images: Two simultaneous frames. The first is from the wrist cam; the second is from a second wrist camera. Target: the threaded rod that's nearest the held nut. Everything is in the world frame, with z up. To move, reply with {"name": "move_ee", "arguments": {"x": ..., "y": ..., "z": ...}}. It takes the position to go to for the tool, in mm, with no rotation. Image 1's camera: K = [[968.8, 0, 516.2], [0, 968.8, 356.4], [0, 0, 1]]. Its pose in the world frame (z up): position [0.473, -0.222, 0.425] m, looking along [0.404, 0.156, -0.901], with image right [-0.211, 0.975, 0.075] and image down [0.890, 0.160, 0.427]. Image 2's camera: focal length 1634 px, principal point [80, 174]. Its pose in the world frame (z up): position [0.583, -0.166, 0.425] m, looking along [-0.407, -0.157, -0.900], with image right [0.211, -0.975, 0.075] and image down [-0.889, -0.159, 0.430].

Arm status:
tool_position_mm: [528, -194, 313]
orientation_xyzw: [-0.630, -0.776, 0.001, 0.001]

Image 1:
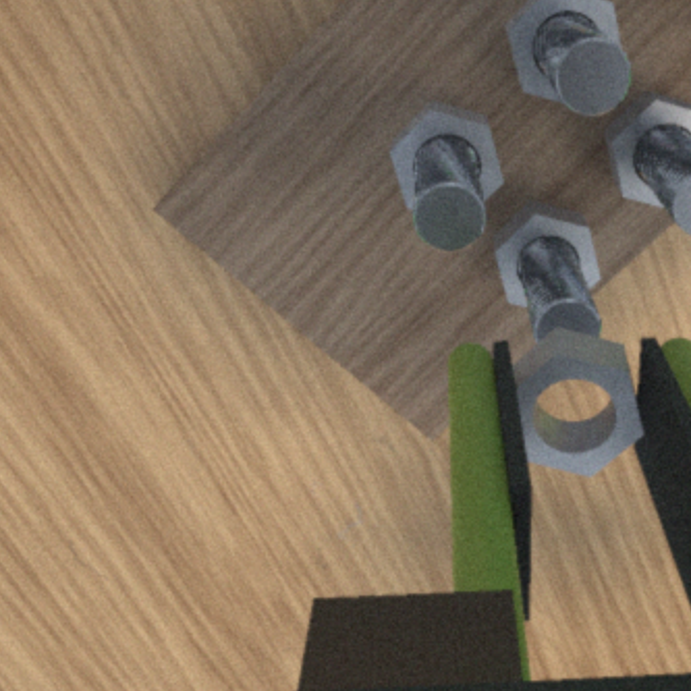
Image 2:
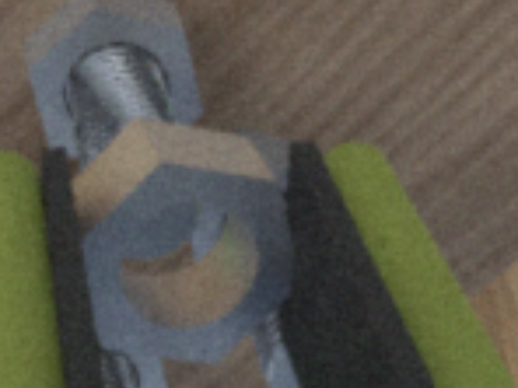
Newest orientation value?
[-0.630, -0.776, 0.001, 0.001]
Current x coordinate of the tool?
528 mm
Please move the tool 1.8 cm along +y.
{"name": "move_ee", "arguments": {"x": 528, "y": -176, "z": 313}}
